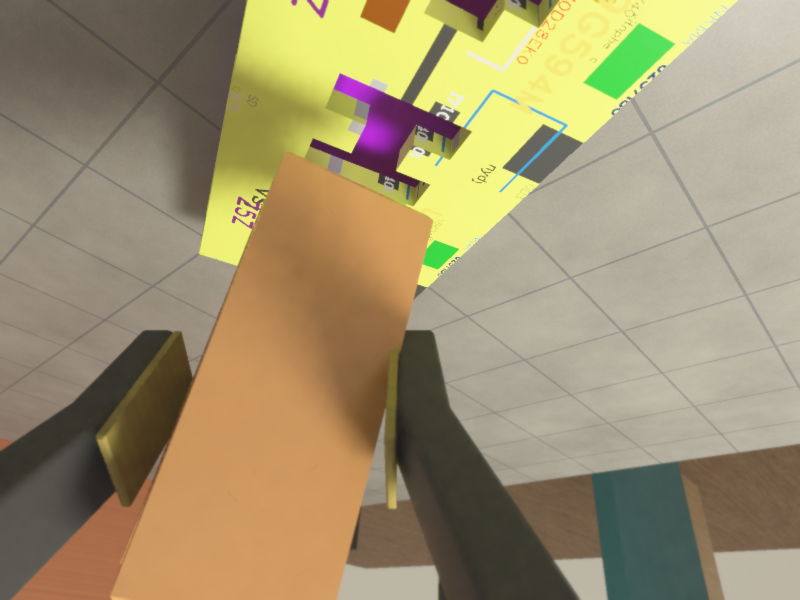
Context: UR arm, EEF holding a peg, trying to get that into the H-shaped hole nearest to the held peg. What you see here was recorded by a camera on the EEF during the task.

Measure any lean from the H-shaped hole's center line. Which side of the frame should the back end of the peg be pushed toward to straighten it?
Right
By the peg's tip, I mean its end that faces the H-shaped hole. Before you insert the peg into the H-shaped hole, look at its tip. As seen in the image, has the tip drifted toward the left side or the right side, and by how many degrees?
The right side, 6 degrees
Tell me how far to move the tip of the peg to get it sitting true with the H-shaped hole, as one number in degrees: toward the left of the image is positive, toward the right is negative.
6°
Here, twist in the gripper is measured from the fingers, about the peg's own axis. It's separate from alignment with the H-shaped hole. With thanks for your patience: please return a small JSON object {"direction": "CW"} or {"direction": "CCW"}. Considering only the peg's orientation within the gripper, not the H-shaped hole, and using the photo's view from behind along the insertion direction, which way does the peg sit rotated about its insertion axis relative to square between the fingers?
{"direction": "CW"}
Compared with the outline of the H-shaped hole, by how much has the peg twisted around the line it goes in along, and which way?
Clockwise, 2°.
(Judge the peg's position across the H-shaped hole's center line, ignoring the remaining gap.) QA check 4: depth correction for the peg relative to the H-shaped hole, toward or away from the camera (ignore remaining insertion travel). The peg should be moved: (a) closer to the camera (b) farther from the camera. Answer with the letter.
b
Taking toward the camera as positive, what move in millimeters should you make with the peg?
-3 mm
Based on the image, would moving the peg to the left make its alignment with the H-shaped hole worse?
Yes
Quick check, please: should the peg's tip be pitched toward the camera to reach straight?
No
